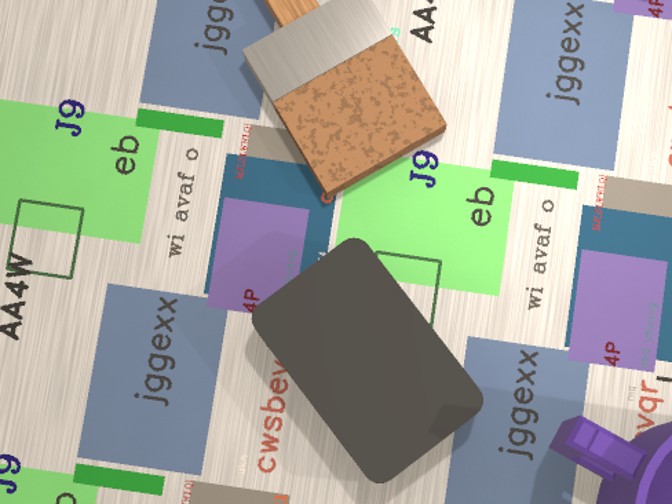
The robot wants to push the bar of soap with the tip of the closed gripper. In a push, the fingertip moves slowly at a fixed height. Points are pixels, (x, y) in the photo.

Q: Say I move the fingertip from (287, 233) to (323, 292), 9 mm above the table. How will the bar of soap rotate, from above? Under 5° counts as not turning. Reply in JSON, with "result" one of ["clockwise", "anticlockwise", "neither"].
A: {"result": "neither"}
